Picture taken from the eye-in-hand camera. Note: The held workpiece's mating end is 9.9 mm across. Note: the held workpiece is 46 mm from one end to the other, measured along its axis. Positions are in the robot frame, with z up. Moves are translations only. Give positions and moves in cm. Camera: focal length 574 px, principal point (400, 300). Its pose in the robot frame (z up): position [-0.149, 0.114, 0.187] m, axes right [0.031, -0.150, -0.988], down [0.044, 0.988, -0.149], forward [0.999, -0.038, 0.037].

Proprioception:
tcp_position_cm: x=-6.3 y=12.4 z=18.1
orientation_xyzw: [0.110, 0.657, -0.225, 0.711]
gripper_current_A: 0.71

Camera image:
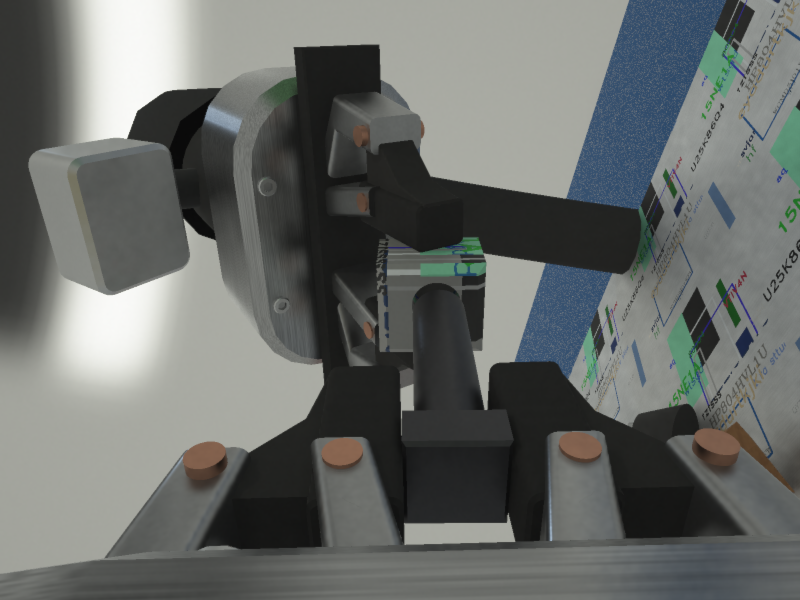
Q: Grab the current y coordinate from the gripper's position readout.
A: 12.4 cm

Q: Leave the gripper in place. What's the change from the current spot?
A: x=0.0 y=0.0 z=0.0

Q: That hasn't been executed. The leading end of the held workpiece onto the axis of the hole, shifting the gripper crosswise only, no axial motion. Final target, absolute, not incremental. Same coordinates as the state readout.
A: x=-6.2 y=12.6 z=18.1
